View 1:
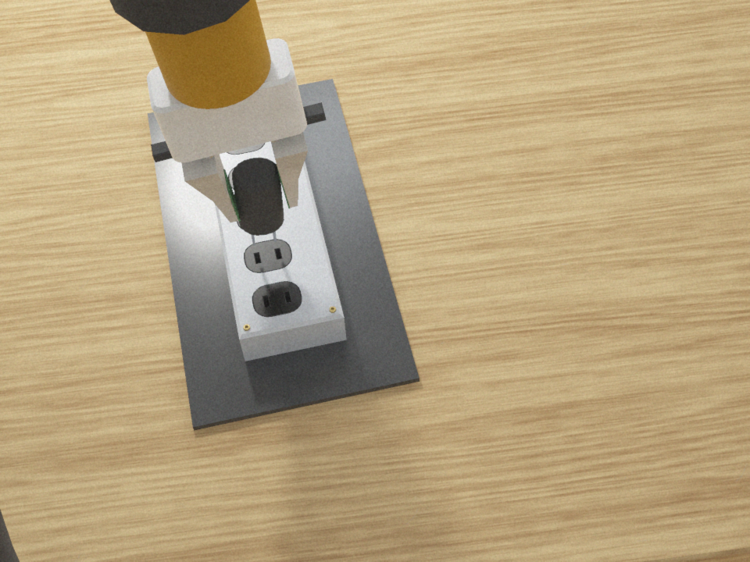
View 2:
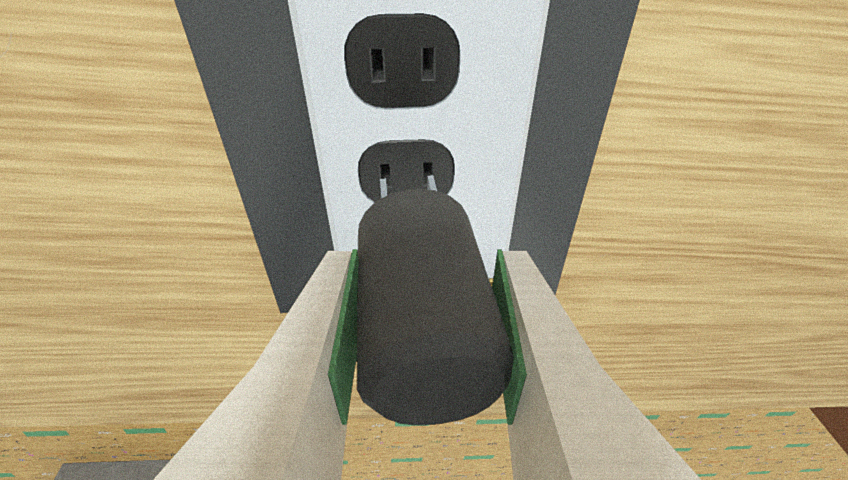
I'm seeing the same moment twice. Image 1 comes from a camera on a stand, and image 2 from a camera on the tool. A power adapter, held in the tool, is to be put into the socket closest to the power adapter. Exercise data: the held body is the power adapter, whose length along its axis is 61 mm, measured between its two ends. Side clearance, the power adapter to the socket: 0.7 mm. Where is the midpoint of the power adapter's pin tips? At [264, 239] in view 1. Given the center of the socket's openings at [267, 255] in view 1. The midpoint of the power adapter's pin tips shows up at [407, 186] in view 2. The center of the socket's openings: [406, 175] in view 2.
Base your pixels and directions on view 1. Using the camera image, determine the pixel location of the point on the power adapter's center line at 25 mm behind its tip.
[260, 213]

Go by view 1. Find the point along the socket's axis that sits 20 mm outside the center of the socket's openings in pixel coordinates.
[263, 235]

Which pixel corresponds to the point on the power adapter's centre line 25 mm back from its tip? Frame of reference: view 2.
[416, 246]

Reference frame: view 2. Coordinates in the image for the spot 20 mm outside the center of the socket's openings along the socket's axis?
[409, 215]

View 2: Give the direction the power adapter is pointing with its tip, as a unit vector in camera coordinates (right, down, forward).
[-0.12, -0.63, 0.76]

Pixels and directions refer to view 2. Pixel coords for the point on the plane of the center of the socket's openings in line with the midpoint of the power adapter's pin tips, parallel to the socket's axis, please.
[405, 165]

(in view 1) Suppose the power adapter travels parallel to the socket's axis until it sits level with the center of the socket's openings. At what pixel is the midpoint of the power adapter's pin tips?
[266, 251]

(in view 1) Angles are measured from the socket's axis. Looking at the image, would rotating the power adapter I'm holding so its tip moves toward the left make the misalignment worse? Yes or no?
Yes

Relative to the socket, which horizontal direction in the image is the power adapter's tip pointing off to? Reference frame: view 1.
Left

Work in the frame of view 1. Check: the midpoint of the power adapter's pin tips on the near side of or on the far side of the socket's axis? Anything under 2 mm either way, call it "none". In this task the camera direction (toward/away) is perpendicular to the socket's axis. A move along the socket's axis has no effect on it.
far side

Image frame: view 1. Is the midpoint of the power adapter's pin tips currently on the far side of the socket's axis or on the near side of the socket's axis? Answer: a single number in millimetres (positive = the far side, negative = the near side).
+3.5
